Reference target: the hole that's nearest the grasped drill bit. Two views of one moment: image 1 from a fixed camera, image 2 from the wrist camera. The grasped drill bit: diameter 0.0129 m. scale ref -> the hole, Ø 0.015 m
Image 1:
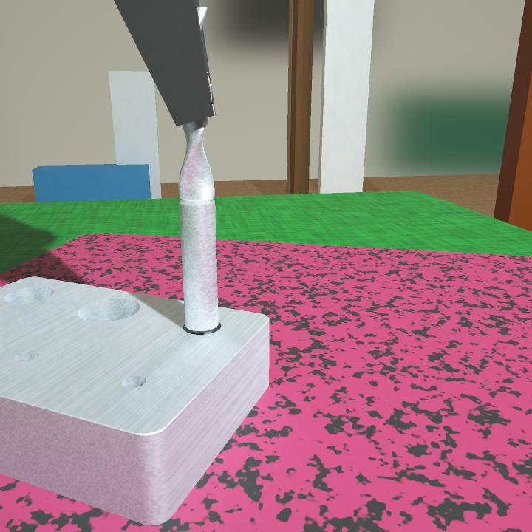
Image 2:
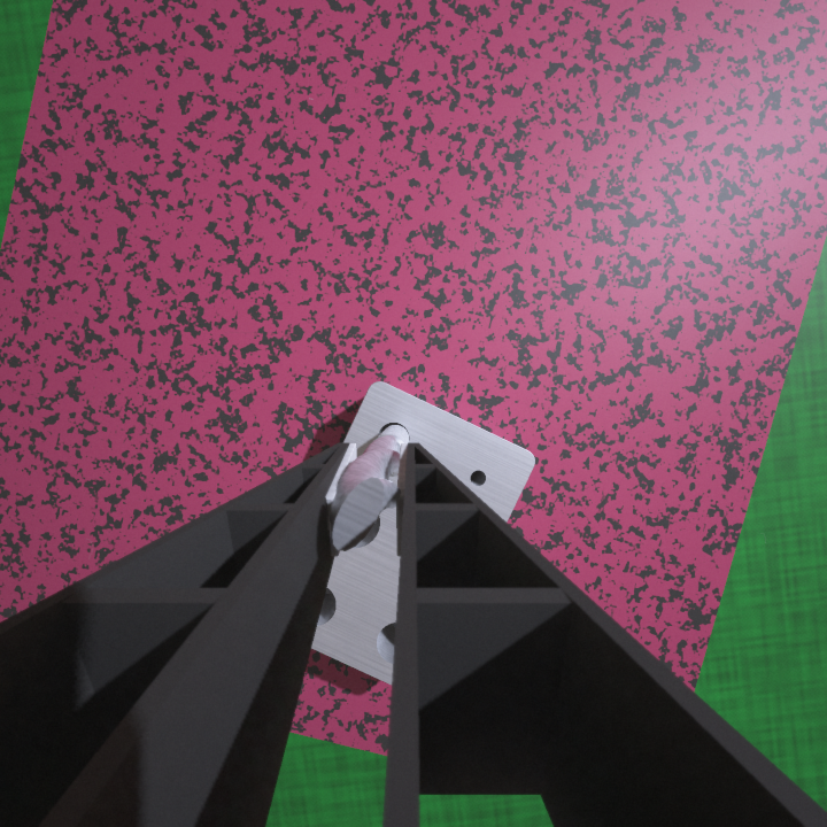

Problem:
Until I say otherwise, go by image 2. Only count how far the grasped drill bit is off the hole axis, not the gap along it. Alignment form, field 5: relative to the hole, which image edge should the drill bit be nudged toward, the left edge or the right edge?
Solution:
Left edge
